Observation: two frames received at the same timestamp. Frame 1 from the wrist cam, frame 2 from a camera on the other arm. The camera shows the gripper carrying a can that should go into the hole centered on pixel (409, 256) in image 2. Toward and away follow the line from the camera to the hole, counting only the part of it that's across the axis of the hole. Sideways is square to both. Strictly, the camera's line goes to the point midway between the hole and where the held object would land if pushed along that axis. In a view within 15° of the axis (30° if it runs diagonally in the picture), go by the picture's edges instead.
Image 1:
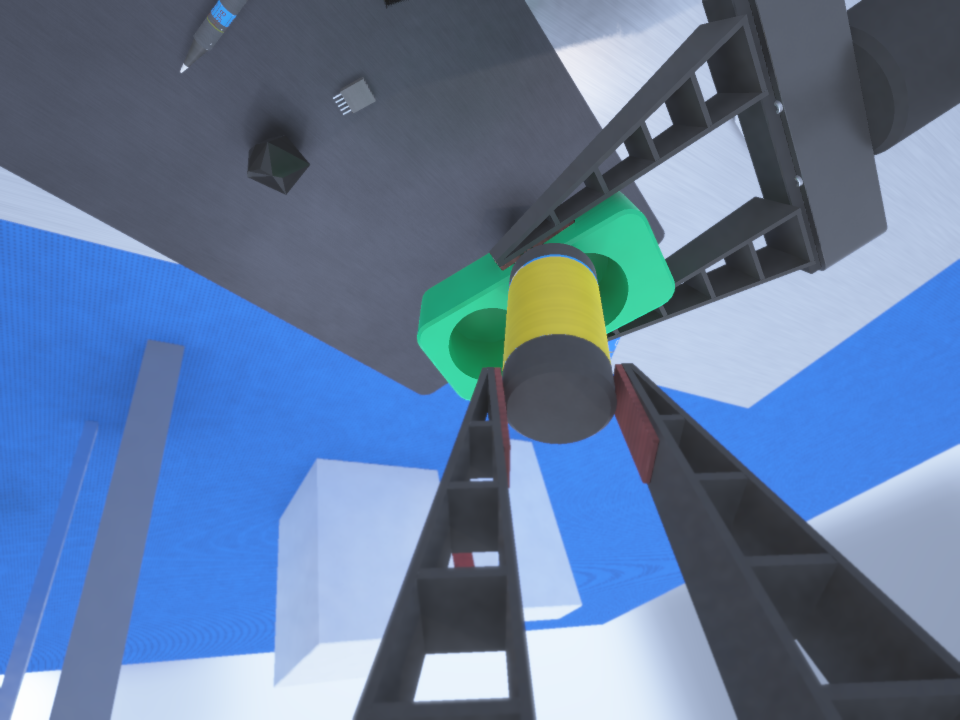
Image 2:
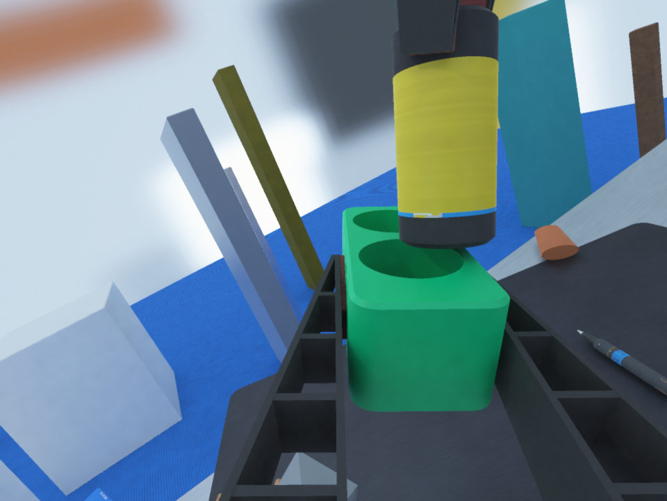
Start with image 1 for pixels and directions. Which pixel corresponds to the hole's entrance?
[583, 295]

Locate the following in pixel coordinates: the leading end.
[552, 279]

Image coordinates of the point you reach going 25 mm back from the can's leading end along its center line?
[554, 315]

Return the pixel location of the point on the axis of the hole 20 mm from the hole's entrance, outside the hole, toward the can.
[594, 317]

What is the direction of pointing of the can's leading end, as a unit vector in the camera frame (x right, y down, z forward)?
[0.09, -0.65, 0.76]

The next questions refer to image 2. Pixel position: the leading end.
[445, 240]

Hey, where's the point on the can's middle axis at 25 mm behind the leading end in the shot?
[444, 173]

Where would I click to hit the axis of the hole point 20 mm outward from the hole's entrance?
[413, 202]

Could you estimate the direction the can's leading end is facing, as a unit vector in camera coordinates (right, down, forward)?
[0.08, 0.98, 0.20]

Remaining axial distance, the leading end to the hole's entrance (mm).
3.0 mm

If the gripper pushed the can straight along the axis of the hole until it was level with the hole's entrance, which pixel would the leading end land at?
[444, 248]

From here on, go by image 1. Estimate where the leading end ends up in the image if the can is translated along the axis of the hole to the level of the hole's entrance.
[551, 276]

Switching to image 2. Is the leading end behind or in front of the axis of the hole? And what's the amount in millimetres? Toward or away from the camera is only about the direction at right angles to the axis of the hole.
11.2 mm behind

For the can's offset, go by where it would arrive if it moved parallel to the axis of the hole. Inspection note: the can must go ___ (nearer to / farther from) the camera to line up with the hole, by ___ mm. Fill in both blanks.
Nearer to, 11.2 mm

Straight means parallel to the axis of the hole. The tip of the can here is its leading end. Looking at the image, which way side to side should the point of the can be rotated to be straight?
Left

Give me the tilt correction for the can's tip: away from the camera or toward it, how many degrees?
Away from the camera, 8.9°

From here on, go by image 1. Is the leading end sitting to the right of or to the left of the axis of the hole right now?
Left
